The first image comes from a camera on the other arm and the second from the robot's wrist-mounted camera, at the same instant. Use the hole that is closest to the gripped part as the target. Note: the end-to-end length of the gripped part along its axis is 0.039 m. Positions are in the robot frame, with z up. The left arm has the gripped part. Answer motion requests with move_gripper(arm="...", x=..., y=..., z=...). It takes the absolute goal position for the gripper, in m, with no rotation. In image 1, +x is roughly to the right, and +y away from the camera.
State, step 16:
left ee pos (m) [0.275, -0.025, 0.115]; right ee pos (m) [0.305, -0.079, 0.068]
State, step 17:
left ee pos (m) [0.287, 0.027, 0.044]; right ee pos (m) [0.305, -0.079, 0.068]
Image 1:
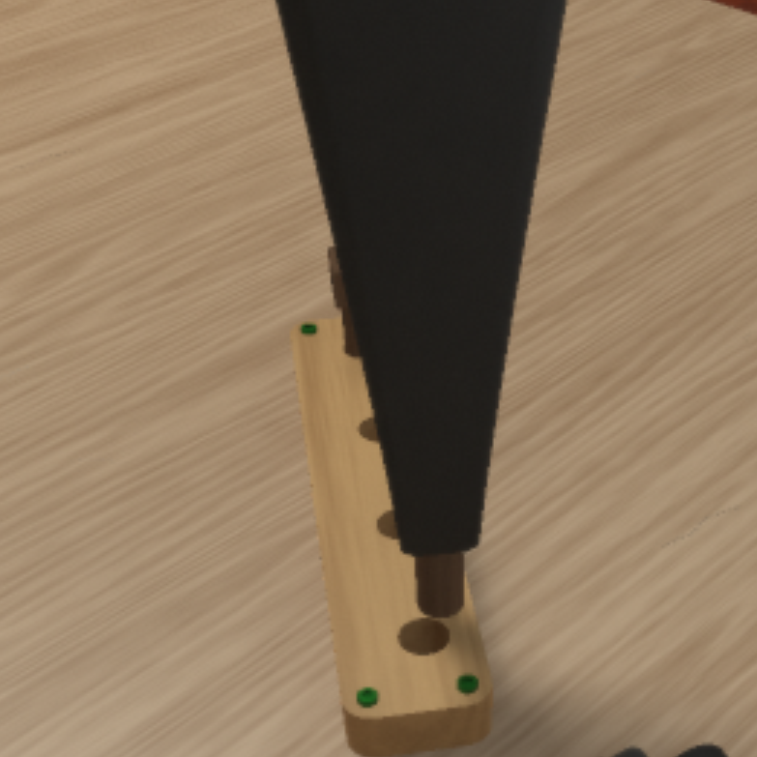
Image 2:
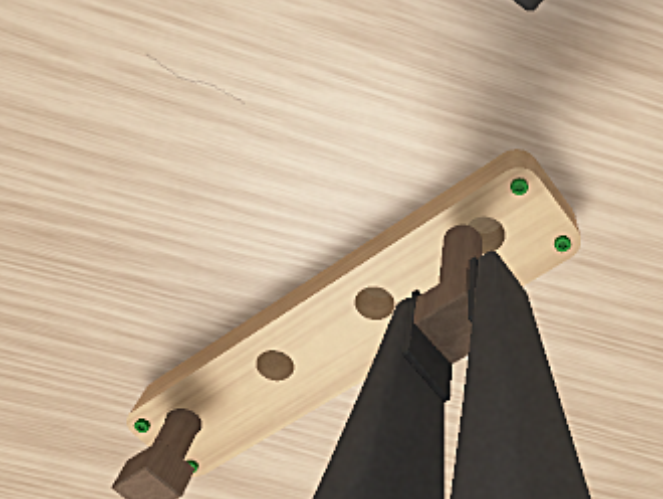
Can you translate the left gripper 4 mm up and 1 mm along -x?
move_gripper(arm="left", x=0.286, y=0.027, z=0.048)
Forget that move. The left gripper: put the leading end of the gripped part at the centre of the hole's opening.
move_gripper(arm="left", x=0.284, y=0.022, z=0.038)
